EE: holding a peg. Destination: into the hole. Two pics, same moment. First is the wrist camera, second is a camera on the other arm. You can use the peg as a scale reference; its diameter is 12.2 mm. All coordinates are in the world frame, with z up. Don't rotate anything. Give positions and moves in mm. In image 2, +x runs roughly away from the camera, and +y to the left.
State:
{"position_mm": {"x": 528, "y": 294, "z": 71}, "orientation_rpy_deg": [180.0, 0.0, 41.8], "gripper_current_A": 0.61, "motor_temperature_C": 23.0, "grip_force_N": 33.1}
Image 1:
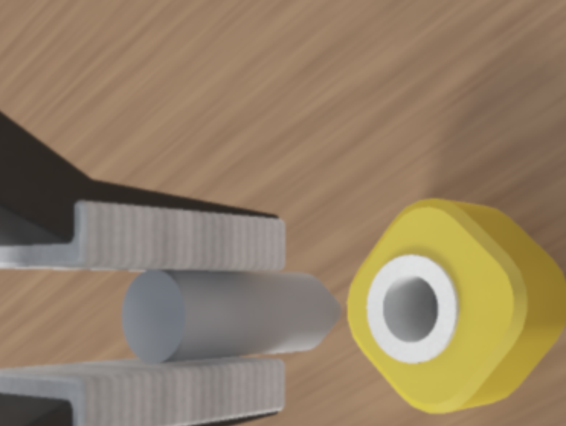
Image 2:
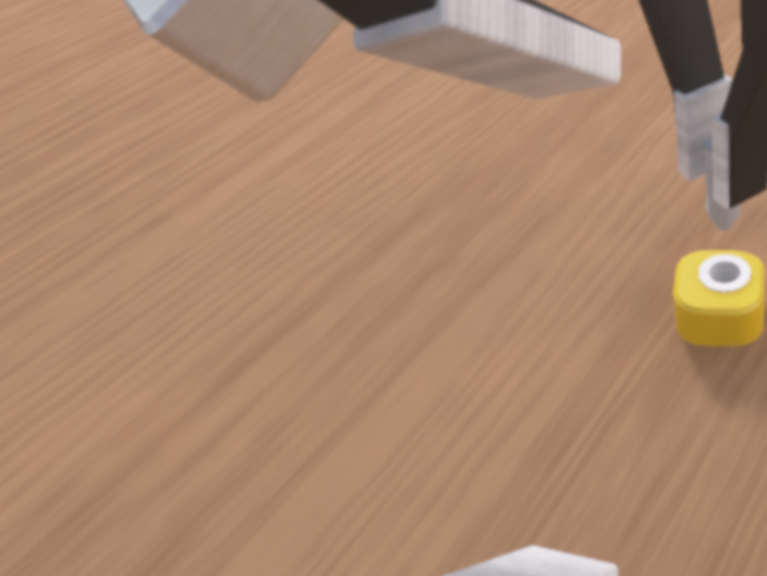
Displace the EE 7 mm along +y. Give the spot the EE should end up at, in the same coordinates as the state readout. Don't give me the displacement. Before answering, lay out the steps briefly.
Now at {"x": 528, "y": 294, "z": 71}
Move by {"x": 0, "y": 7, "z": 0}
x: 528 + 0 = 528
y: 294 + 7 = 301
z: 71 + 0 = 71
=> {"x": 528, "y": 301, "z": 71}
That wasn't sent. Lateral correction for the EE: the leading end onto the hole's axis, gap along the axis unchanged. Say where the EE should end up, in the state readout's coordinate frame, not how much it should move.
{"x": 528, "y": 294, "z": 71}
